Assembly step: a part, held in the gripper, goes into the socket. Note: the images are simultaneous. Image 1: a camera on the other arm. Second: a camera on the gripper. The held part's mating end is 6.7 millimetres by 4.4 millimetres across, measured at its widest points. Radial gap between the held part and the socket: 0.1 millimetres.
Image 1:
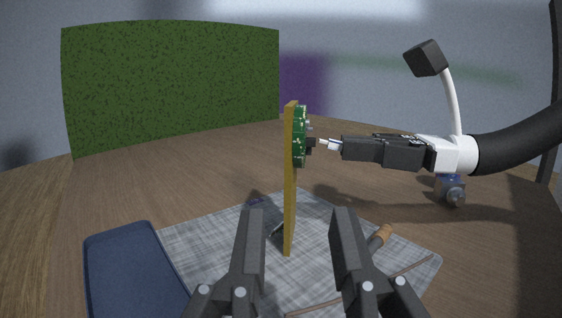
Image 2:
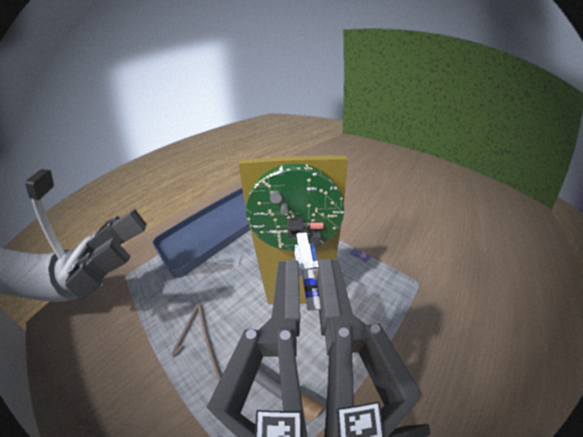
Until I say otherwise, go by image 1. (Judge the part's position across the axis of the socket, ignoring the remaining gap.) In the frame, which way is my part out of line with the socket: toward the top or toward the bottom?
top
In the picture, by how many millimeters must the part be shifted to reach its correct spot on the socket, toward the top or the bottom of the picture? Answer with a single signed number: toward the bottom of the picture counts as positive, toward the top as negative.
+1.9 mm
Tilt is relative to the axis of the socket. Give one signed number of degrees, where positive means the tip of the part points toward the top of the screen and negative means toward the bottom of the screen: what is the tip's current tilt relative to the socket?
11
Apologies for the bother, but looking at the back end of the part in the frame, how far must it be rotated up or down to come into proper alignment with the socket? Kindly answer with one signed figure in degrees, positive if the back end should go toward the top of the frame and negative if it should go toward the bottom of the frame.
+11°
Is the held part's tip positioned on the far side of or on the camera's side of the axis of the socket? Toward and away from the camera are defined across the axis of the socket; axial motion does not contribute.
far side
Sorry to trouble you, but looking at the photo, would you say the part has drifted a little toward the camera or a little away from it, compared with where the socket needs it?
away
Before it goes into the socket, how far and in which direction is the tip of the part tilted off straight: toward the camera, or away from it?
9° toward the camera
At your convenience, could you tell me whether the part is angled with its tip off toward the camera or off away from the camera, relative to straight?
Toward
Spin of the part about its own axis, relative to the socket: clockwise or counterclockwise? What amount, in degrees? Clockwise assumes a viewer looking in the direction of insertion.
Hard to tell from this view: probably between 19° clockwise and 14° counterclockwise. A closer look or another angle would help.
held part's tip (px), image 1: (318, 140)
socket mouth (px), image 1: (315, 142)
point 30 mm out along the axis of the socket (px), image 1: (341, 143)
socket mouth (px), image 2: (295, 233)
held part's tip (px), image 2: (301, 235)
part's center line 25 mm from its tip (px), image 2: (307, 266)
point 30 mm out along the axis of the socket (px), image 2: (296, 265)
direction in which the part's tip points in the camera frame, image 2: [-0.11, -0.75, 0.65]
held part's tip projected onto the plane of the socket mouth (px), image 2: (301, 231)
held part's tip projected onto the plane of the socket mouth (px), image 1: (315, 140)
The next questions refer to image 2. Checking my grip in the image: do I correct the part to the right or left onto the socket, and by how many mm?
Left, 4.2 mm
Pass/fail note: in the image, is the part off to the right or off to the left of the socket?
Off to the right
